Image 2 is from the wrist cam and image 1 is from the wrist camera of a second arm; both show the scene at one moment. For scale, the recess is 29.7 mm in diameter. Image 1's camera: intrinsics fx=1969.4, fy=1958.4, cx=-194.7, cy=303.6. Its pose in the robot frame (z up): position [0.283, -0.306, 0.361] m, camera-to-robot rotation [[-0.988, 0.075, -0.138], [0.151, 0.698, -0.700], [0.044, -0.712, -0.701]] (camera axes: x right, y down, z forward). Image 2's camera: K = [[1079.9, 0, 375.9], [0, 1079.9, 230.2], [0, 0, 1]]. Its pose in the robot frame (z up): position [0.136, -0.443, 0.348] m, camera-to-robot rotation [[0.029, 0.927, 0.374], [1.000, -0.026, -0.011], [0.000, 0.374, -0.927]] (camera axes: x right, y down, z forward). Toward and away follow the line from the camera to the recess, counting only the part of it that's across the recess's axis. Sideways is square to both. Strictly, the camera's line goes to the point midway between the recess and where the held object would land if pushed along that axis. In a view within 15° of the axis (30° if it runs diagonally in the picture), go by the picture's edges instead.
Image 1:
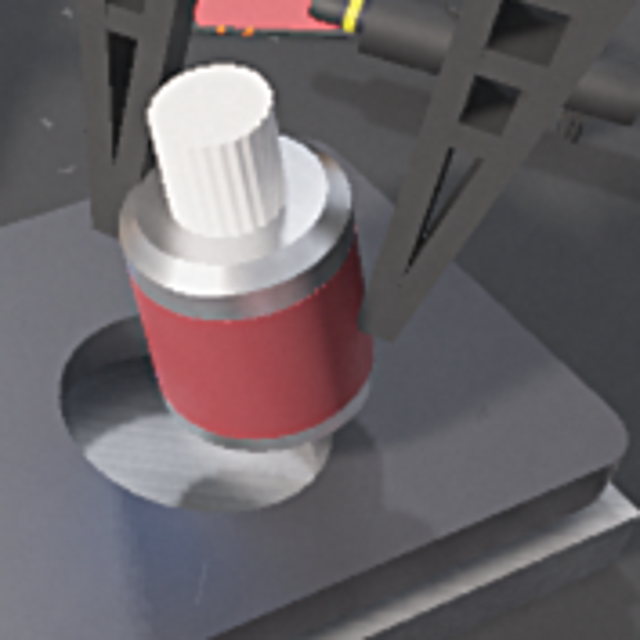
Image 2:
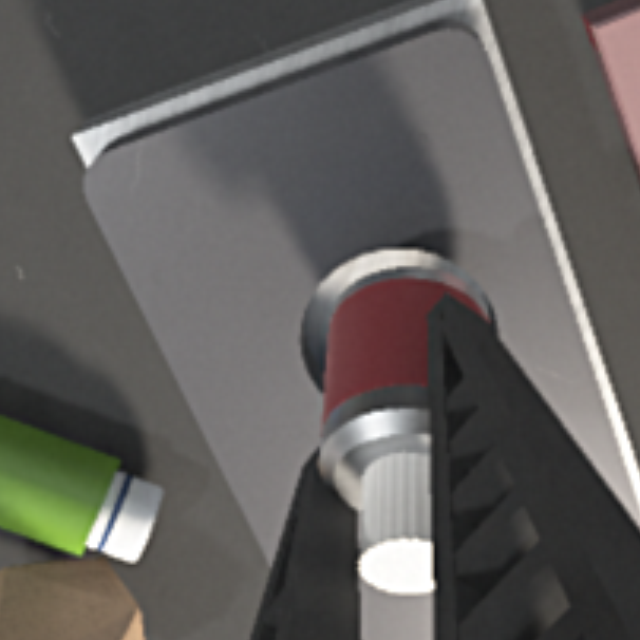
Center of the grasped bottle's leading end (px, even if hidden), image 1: (269, 381)
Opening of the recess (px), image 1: (194, 407)
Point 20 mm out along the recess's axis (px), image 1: (230, 275)
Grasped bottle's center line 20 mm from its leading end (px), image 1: (242, 254)
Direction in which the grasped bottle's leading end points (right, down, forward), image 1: [0.30, 0.67, 0.68]
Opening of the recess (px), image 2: (399, 341)
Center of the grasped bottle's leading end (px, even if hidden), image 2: (409, 313)
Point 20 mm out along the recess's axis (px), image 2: (402, 412)
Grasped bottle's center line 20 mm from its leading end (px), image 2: (409, 425)
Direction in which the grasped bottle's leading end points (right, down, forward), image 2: [0.03, -0.67, 0.74]
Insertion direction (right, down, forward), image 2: [0.00, -0.37, 0.93]
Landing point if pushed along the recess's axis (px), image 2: (408, 298)
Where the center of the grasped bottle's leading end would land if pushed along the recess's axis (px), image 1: (260, 412)
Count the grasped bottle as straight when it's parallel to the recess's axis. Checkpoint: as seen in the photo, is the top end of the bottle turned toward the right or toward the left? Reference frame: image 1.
left
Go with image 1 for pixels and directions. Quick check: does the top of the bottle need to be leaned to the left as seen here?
No.
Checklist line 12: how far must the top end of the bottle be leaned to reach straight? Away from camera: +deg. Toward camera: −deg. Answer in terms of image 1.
8°
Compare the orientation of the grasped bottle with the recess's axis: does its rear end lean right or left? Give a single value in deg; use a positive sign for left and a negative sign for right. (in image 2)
3
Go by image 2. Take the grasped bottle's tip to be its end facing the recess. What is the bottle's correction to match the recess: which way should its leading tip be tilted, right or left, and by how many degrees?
Left, 3 degrees
